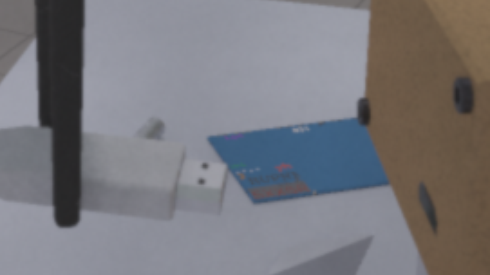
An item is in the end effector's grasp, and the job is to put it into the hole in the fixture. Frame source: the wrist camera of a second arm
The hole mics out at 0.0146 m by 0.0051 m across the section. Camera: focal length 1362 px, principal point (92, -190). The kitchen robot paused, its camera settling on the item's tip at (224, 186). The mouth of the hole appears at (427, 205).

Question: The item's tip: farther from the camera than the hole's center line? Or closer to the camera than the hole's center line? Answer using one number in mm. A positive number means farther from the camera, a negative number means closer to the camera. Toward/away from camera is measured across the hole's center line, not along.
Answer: 2
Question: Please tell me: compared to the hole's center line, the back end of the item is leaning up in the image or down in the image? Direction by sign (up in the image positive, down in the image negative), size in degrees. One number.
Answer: 6.3
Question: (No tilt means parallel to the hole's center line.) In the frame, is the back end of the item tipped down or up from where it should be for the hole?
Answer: up
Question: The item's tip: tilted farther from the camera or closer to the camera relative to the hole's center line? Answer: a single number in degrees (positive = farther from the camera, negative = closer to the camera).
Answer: -9.5
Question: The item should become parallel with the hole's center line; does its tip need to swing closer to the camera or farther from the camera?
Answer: Farther
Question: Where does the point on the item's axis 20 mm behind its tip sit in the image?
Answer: (124, 174)
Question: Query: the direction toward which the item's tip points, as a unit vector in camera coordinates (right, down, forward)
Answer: [0.98, 0.07, -0.18]
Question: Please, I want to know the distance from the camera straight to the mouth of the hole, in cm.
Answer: 28.5 cm
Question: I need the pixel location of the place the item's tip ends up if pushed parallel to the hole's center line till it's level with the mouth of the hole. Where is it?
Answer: (424, 187)
